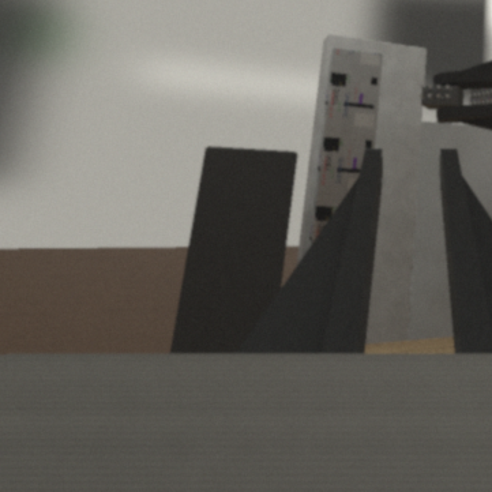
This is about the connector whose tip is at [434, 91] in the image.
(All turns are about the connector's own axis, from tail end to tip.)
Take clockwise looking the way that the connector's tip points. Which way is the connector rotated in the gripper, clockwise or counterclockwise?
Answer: Counterclockwise
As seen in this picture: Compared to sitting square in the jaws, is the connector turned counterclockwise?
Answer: No
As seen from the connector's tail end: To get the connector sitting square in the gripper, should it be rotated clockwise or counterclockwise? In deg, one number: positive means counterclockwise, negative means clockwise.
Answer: -9
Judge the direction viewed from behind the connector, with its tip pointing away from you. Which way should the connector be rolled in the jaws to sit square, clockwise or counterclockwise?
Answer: Clockwise
